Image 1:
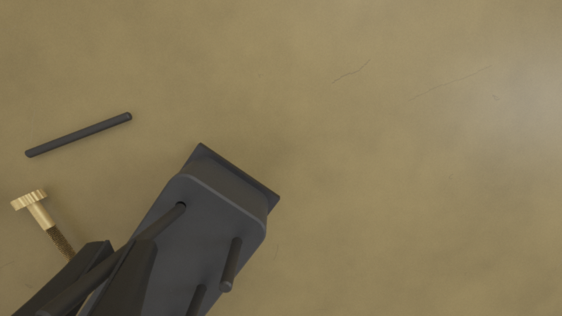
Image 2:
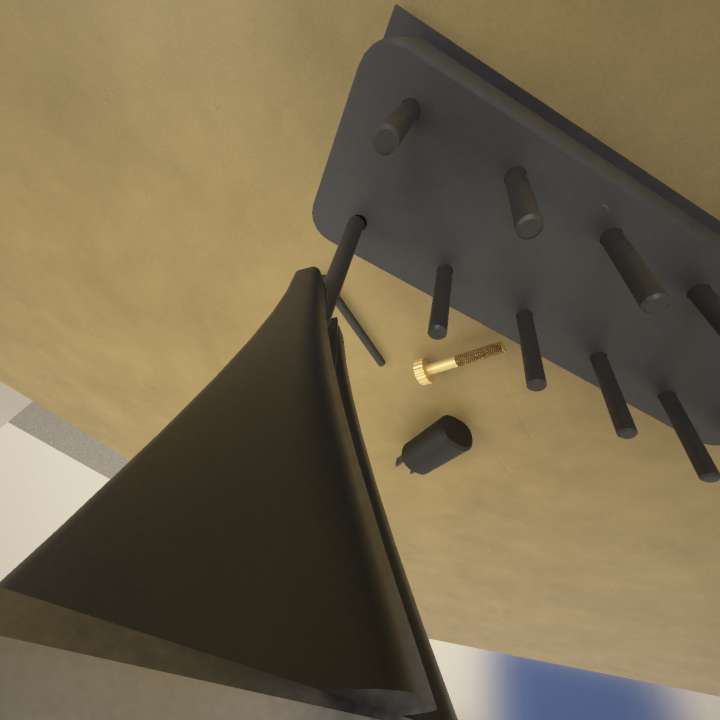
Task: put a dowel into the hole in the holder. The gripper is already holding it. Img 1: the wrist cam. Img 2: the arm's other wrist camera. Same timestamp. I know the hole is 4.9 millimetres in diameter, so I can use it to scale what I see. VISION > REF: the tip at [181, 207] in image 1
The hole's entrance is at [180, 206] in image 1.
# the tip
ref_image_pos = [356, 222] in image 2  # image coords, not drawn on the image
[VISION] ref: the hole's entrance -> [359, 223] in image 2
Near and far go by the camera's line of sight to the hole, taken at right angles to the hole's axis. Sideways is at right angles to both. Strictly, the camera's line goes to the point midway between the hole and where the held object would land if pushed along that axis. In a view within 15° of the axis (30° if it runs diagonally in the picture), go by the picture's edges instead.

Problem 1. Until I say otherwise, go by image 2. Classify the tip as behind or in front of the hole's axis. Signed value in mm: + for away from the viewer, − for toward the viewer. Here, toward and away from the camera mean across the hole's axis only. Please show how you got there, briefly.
Image 2: tip at [356, 222], hole at [359, 223]
Image 1: tip at [181, 207], hole at [180, 206]
Let g be the gap along the axis, d the offset away from image 2's camera, and s the offset to the right in image 2
s ≈ -0.7 mm
In image 2 it looks 0.2 mm out along the axis: 0.44 g + 0.9 d + 0.01 s = 0.2
In image 1 it looks 0.3 mm out along the axis: 0.48 g - 0.03 d + 0.87 s = 0.3
Solving: g = 1.9 mm, d = -0.7 mm
=> -0.7

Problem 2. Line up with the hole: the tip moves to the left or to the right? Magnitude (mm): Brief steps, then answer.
Tip at [356, 222], hole at [359, 223]
Gap along the axis ≈ 1.9 mm
Pushed straight in, it lands at [358, 219]
Its miss has a component of 2.6 px to the left
Scale that way ≈ 3.53 px/mm
Offset = 2.6 / 3.53 = 0.7 mm
=> 0.7 mm right

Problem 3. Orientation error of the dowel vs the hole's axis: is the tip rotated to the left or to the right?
left

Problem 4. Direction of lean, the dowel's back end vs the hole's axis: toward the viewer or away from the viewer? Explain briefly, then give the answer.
If it were straight, the dowel would be seen about 26° from end-on
It's seen about 33° from end-on
Its back end leans 33 - 26 = 7° away from the viewer, so its tip points toward the viewer
=> away
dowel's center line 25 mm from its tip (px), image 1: [145, 237]
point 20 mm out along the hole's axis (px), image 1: [162, 228]
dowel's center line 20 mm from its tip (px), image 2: [340, 265]
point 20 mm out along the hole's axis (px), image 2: [339, 254]
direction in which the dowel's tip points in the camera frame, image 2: [0.20, -0.79, 0.58]
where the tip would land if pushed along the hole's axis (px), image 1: [182, 206]
